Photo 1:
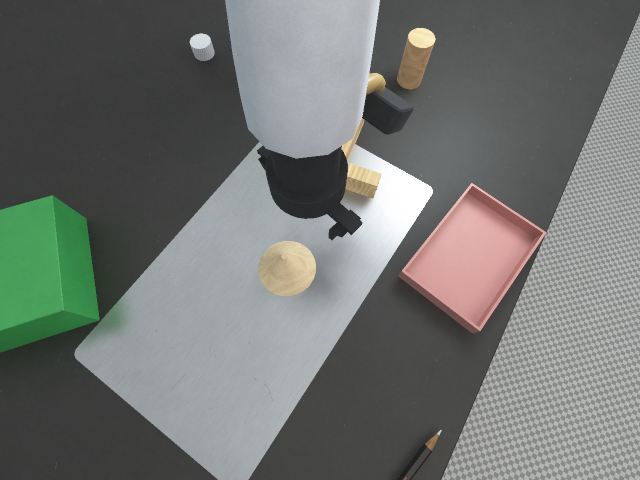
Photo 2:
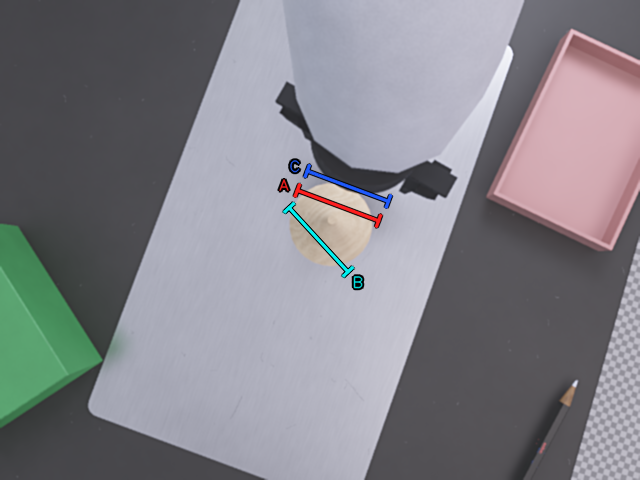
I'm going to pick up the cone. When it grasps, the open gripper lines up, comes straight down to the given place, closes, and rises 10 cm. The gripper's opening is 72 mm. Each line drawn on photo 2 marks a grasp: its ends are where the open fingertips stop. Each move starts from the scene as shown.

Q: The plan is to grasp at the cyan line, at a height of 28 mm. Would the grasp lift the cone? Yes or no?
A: No

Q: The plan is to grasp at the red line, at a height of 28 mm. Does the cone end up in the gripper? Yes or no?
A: No
